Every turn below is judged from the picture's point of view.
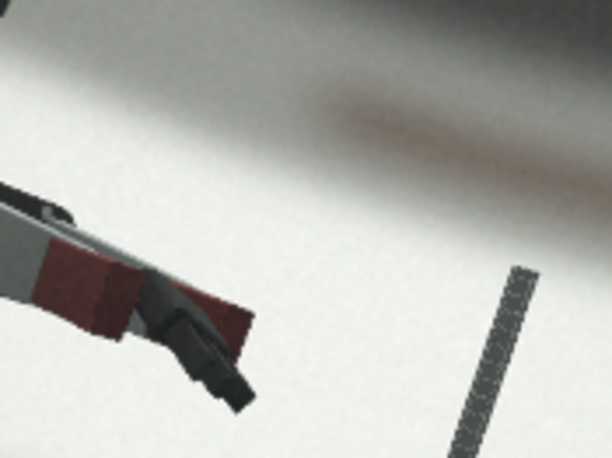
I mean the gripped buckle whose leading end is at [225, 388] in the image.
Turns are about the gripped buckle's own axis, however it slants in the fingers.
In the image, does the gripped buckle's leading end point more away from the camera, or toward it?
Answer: toward
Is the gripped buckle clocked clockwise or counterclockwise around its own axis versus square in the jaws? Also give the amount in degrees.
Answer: clockwise, 18.4°
